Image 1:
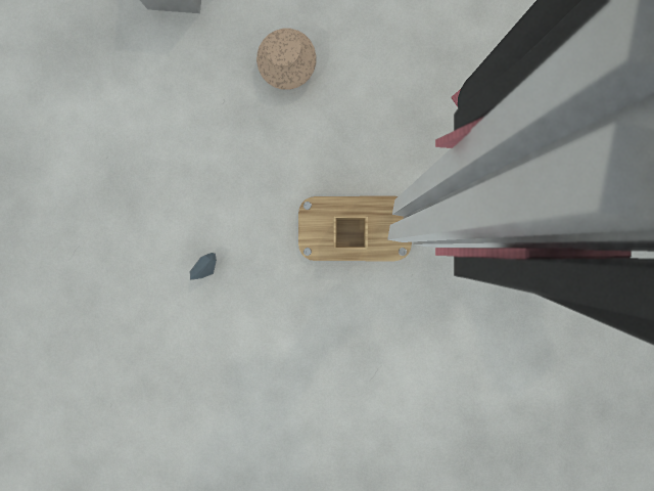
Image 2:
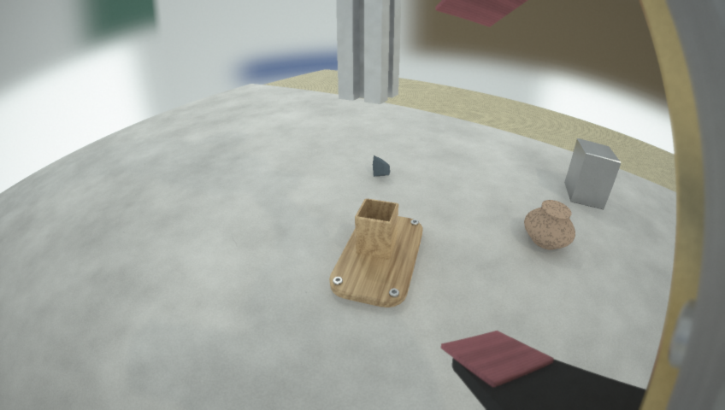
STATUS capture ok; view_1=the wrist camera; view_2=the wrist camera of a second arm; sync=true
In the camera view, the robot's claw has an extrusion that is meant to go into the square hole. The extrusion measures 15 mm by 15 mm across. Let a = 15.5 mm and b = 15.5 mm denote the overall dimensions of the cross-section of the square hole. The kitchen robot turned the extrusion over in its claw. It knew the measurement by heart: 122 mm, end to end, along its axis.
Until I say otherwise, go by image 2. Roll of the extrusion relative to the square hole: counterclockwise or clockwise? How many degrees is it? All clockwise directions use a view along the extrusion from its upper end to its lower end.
Clockwise, 10°
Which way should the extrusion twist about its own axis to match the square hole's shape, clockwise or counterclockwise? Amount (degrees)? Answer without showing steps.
Counterclockwise, 10°
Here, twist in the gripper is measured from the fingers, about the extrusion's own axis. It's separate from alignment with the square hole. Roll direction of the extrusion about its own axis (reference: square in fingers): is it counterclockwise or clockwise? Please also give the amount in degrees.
Clockwise, 10°
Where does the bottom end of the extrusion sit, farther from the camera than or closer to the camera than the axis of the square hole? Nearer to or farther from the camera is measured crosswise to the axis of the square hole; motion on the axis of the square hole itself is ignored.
Closer
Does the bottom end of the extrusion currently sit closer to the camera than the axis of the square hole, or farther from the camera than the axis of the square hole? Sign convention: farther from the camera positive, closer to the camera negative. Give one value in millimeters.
-21.4
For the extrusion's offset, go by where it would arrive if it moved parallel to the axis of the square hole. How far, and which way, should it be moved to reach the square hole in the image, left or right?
3.3 mm right
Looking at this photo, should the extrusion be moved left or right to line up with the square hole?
It should be moved right.
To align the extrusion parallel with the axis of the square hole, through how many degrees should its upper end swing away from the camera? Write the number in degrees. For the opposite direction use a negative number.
0
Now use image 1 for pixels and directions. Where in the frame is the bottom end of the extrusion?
(411, 223)
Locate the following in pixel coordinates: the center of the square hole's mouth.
(350, 232)
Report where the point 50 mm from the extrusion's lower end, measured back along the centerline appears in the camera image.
(445, 211)
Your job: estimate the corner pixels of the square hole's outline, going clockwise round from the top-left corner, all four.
(335, 217), (365, 217), (365, 247), (335, 247)
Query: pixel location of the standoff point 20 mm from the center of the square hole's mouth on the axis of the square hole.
(351, 231)
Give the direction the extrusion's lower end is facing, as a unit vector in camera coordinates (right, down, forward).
[0.05, 0.00, 1.00]
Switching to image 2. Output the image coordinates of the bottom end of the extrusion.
(369, 96)
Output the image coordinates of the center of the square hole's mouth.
(377, 209)
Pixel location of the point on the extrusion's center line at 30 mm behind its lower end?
(369, 7)
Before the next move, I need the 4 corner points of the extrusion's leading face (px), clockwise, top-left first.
(338, 98), (359, 89), (398, 94), (380, 104)
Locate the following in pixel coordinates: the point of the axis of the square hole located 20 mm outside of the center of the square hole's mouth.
(377, 173)
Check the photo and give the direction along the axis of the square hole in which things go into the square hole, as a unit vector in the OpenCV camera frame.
[0.02, 0.83, 0.55]
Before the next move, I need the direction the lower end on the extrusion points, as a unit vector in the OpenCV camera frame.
[0.00, 0.83, 0.56]
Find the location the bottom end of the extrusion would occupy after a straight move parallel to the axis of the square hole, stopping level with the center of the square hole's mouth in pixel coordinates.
(369, 237)
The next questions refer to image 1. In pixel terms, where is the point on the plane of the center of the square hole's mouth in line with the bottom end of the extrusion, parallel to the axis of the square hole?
(391, 228)
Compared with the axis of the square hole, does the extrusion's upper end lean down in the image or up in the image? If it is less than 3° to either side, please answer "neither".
neither
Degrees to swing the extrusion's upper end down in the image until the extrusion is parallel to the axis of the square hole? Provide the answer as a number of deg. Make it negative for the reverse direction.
+1
